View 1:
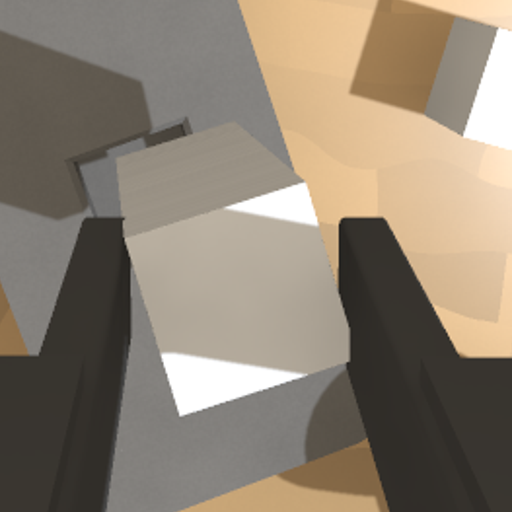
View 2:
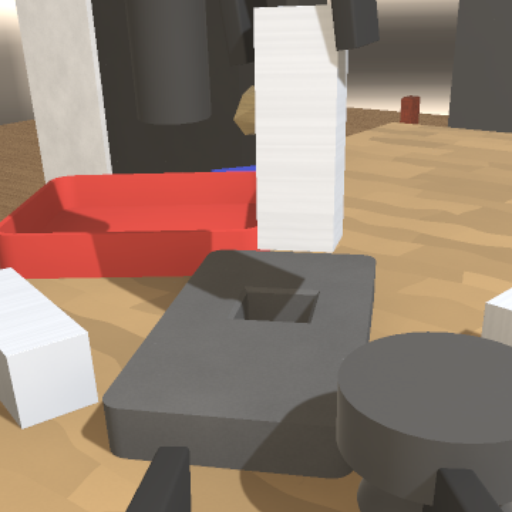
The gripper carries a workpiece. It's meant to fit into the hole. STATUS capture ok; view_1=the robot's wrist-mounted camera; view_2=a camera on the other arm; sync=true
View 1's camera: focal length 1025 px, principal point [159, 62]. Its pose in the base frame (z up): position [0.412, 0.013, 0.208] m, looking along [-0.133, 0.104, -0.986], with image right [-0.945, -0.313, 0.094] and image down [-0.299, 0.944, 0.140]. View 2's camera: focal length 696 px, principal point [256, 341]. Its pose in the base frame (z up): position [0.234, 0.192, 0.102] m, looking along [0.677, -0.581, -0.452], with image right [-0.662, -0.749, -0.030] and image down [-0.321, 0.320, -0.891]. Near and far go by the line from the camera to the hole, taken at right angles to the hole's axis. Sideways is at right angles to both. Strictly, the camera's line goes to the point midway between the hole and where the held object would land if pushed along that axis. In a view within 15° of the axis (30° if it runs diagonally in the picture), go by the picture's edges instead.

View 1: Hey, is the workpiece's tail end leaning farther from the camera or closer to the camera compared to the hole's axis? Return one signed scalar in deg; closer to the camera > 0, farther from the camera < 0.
5
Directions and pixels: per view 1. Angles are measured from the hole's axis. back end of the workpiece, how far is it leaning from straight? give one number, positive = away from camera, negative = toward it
-5°
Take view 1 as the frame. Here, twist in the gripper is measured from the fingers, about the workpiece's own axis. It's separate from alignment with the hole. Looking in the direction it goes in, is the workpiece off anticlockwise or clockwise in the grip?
anticlockwise
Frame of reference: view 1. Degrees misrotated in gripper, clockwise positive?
-17°
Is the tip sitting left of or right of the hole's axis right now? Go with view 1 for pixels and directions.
Right
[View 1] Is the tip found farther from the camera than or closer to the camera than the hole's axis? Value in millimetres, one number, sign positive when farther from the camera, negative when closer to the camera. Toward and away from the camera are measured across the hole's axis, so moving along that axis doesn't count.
-2
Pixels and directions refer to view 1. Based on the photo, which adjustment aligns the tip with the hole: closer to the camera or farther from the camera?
Farther
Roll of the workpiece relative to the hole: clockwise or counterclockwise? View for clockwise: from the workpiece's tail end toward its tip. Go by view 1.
Clockwise
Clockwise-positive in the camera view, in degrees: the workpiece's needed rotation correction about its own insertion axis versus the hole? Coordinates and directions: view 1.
-2°
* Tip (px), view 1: [193, 198]
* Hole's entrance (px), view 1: [147, 196]
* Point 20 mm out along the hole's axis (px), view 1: [156, 227]
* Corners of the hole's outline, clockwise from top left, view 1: [73, 163], [182, 124], [219, 229], [112, 268]
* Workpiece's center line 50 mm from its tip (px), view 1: [228, 271]
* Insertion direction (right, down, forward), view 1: [-0.09, -0.14, 0.99]
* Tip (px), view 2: [301, 242]
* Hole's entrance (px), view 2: [275, 303]
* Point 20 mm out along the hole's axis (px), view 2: [274, 241]
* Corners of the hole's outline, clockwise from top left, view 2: [247, 288], [315, 291], [306, 321], [232, 317]
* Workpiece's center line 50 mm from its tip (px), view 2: [302, 60]
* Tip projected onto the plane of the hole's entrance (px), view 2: [301, 301]
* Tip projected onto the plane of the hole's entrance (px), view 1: [180, 171]
